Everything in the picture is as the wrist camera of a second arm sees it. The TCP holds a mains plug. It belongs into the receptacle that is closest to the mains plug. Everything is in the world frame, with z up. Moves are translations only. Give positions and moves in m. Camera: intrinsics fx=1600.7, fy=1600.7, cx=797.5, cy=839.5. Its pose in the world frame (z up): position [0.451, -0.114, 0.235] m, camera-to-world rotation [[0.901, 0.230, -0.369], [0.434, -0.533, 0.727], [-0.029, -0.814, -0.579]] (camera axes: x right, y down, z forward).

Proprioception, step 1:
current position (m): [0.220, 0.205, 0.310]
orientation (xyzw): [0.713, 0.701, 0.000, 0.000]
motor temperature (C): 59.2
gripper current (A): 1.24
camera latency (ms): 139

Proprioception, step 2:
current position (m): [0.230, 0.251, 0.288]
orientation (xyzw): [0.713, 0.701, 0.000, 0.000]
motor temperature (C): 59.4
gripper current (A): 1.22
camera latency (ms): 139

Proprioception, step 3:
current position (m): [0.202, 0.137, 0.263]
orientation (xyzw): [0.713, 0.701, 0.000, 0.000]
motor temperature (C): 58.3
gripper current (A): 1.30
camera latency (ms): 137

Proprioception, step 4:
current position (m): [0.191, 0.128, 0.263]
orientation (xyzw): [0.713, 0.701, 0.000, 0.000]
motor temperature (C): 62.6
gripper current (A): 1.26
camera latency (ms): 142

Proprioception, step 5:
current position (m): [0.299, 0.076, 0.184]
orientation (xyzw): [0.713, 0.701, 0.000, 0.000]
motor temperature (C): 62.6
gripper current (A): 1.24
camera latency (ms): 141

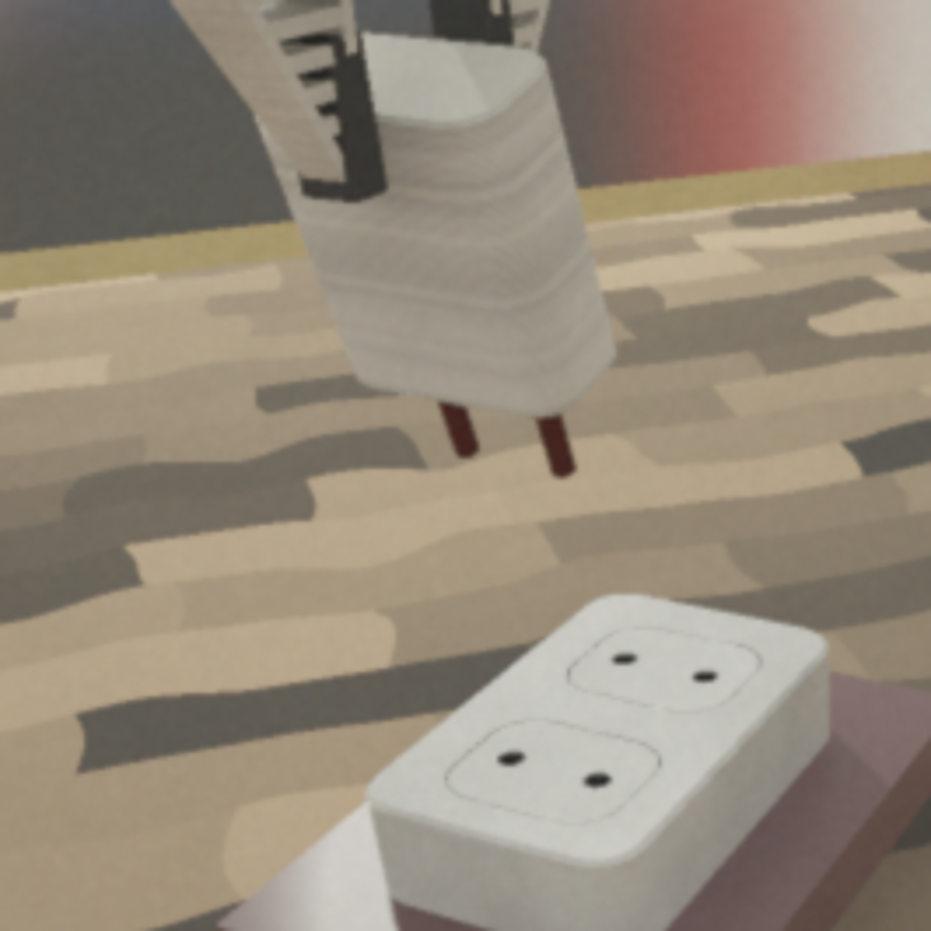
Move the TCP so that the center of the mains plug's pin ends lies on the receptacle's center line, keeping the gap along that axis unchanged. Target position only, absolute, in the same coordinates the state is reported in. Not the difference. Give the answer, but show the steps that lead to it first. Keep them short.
Now at [0.299, 0.076, 0.184]
Move by [-0.001, 0.000, 0.000]
x: 0.299 - 0.001 = 0.298
y: 0.076 + 0.000 = 0.076
z: 0.184 + 0.000 = 0.184
Answer: [0.298, 0.076, 0.184]
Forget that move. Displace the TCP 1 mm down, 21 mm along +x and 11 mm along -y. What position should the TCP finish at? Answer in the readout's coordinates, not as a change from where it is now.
[0.320, 0.065, 0.183]
